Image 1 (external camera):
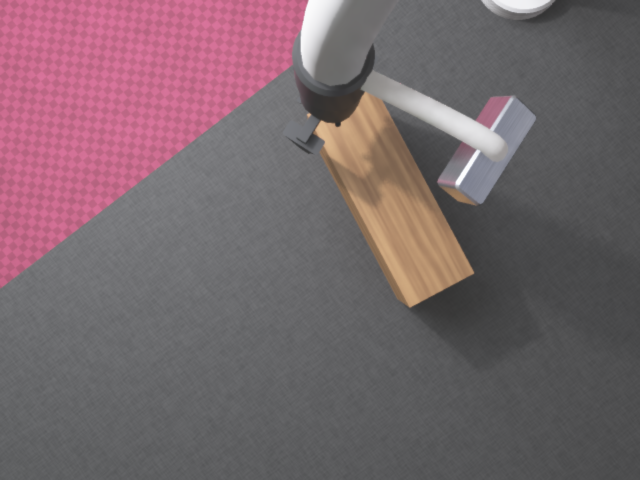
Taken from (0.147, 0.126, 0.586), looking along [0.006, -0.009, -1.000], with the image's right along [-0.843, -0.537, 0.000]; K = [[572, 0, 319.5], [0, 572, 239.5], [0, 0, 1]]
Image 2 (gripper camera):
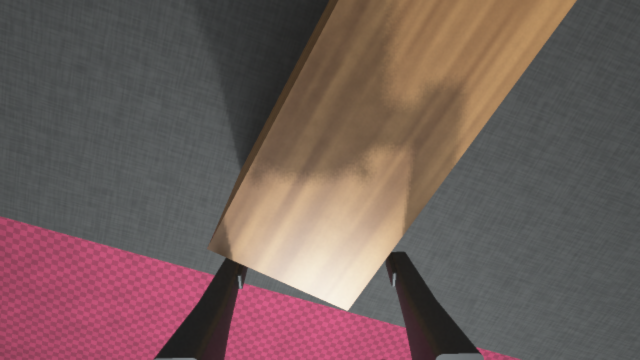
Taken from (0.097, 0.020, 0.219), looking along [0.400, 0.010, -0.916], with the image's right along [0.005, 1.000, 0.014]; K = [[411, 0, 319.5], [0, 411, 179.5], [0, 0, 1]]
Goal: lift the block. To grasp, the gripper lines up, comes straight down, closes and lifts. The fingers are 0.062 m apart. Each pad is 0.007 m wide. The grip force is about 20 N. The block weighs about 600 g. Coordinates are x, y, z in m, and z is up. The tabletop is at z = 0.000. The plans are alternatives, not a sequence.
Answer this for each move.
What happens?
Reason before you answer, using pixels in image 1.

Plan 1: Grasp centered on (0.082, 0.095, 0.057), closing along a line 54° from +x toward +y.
Open fingertips: (365, 268) and (427, 243)
Their height above the table: 0.057 m
Way in: a finger hits the block at (432, 239).
Answer: A finger hits the block on the way in.

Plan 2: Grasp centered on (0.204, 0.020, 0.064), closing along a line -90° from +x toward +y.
Open fingertips: (311, 144) and (347, 87)
Their height above the table: 0.064 m
Way in: clear.
The fingers overlap it by 0.017 m from their tips.
They meet a corner or a slope.
That's too steep for friction to hold.
Answer: It slips out as the fingers close.
